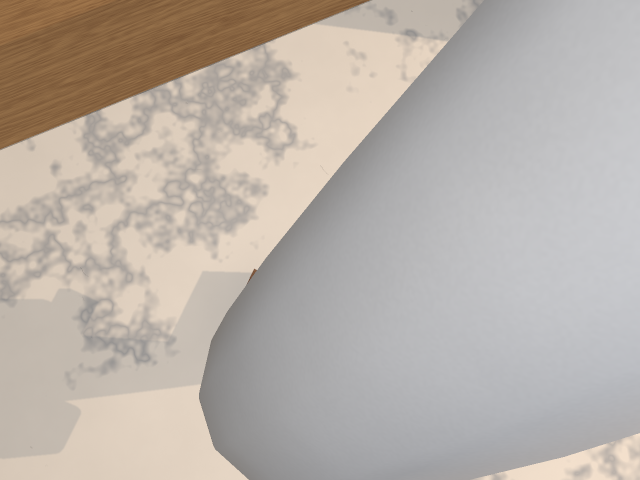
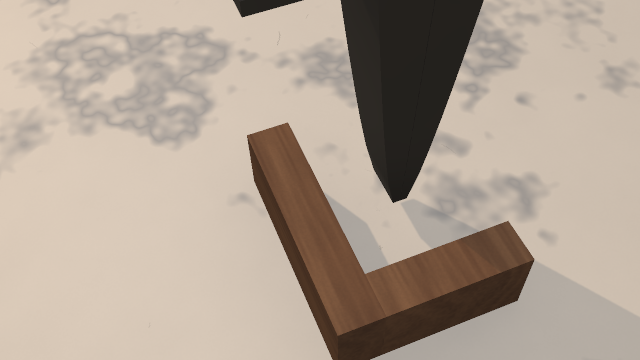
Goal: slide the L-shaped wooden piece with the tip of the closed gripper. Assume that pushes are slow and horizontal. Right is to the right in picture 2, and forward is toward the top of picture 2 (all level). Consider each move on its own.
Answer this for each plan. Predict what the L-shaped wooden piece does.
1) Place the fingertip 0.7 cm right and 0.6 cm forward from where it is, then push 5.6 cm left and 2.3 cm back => It slides, and turns counterclockwise by about 25° (seen from above).
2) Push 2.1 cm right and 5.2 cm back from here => It slides, and turns clockwise by about 15° (seen from above).
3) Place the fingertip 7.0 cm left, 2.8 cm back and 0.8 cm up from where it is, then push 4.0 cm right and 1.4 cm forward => It slides, and turns clockwise by about 15° (seen from above).
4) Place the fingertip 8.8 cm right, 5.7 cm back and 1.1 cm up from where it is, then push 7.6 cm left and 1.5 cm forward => It slides along with almost no turn.
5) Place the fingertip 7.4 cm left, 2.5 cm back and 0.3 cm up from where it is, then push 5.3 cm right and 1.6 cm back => It slides along with almost no turn.
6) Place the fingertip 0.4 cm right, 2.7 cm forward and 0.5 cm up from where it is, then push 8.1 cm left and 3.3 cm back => It slides, and turns counterclockwise by about 35° (seen from above).
